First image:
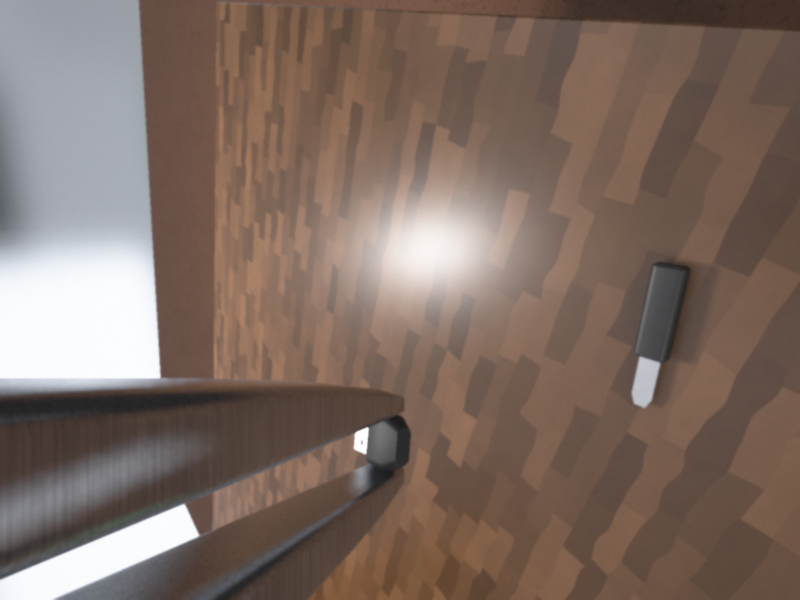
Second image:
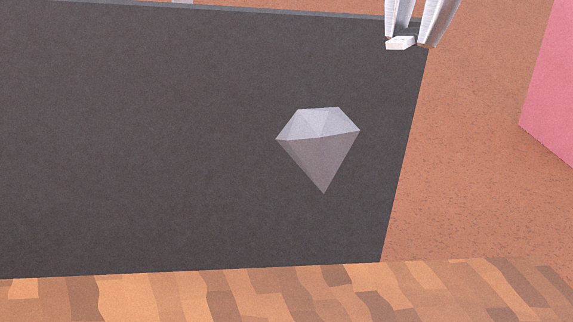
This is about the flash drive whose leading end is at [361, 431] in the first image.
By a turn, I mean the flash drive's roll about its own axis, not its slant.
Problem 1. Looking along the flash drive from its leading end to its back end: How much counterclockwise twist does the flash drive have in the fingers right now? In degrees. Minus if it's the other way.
7.7

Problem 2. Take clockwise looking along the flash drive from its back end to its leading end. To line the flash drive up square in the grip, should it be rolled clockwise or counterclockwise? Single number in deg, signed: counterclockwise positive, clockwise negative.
7.7

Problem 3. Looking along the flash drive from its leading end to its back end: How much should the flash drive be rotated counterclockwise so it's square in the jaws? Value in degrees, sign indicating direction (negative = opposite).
-7.7

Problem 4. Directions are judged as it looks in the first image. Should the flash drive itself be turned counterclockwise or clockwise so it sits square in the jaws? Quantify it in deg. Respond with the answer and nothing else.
7.7 degrees counterclockwise
